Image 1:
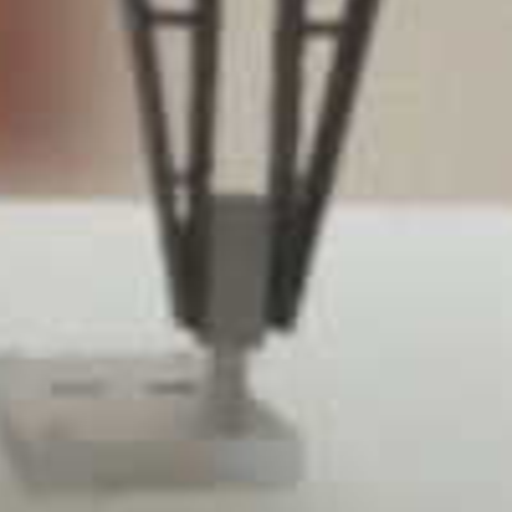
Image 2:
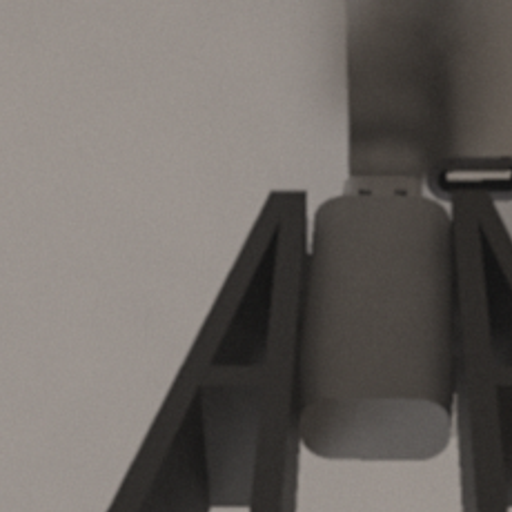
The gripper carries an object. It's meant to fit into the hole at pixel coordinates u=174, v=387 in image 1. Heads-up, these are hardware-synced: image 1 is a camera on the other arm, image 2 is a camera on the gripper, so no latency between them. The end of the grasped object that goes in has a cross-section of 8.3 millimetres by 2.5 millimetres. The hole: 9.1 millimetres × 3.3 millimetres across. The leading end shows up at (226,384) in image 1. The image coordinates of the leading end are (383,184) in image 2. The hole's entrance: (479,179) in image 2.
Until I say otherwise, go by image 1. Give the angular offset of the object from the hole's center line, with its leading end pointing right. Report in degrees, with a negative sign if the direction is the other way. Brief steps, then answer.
Leading end at (226,384)
30 mm back along its center line: (238,226)
If it were straight, that would be at (231,227)
The difference has a component of 6.5 px right
At about 5.32 px/mm, that's 6.5 / 5.32 = 1.2 mm
Its tail end leans asin(1.2 / 30) = 2° that way, so its leading end points left
Final answer: -2

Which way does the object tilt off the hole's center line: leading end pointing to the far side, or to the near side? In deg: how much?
5° to the near side

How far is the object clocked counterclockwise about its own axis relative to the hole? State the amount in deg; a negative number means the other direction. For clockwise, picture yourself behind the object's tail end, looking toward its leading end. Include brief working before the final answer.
Across its leading end, its midline runs from (205,383) to (247,385)
Matched to the hole, that would run from (205,383) to (247,385)
So it's rolled about 0°
Final answer: 0

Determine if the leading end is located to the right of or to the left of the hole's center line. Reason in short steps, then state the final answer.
Leading end at (226,384), hole at (174,387)
Gap along the axis ≈ 0.4 mm
Pushed straight in, it lands at (226,386)
Its miss has a component of 52.4 px right
Scale that way ≈ 5.3 px/mm
Offset = 52.4 / 5.3 = 9.9 mm
Final answer: Right

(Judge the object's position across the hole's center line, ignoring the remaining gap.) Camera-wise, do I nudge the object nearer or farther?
nearer
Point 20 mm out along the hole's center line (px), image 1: (177,282)
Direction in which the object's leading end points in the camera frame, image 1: [-0.07, 1.00, -0.02]
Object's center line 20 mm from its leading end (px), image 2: (379,306)
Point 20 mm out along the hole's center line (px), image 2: (500,286)
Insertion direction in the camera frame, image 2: [-0.04, -0.48, 0.88]
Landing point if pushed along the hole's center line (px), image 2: (383,182)
